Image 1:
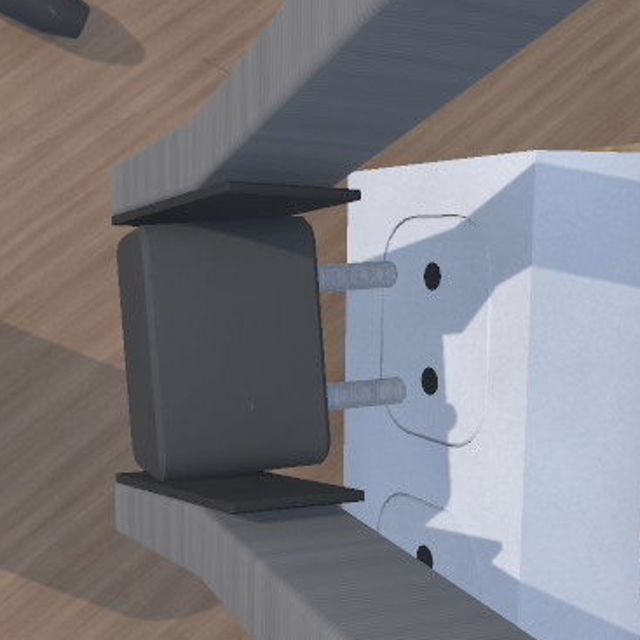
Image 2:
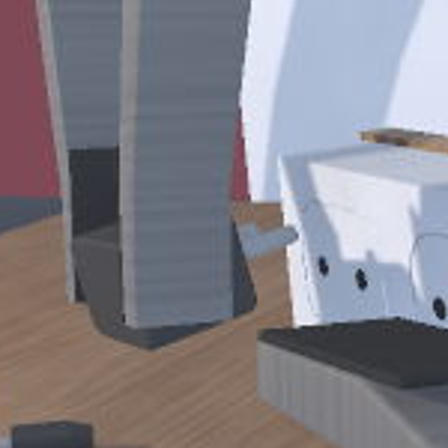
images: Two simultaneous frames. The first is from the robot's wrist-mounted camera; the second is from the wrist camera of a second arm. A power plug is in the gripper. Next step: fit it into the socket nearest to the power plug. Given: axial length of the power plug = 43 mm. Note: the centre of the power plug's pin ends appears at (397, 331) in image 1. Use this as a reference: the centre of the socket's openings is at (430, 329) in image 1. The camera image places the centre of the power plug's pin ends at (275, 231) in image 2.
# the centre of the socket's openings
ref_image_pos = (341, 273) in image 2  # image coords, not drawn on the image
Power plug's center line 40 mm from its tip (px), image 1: (157, 352)
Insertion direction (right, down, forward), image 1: [0.94, -0.05, 0.33]
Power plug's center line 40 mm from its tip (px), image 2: (120, 288)
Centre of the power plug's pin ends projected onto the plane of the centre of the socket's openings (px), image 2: (334, 219)
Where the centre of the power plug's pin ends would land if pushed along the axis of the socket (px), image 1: (477, 328)

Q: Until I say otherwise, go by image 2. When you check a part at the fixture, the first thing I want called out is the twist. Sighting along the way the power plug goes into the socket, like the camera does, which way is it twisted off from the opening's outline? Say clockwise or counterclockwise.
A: counterclockwise

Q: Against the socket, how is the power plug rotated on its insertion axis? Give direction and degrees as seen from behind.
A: Anticlockwise 6°

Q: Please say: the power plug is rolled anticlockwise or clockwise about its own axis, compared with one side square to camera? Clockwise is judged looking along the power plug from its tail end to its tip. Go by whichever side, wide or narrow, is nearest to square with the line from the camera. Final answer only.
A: Clockwise

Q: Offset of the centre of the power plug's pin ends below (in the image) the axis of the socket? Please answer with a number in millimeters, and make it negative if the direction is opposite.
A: -13

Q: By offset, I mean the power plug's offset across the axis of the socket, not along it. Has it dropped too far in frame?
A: No

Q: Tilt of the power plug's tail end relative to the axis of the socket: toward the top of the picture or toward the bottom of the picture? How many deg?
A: Down, 8 deg

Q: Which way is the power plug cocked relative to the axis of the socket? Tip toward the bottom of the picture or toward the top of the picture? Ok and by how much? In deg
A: Up, 8 deg

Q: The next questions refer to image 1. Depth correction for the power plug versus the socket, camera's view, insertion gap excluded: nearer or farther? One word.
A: farther

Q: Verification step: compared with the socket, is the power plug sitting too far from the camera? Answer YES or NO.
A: NO

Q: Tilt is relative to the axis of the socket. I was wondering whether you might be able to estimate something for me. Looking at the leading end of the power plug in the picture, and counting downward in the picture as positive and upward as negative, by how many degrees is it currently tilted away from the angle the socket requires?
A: -2°

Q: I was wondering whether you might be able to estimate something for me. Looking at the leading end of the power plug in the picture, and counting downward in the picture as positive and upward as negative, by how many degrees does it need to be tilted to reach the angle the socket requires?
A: +2°
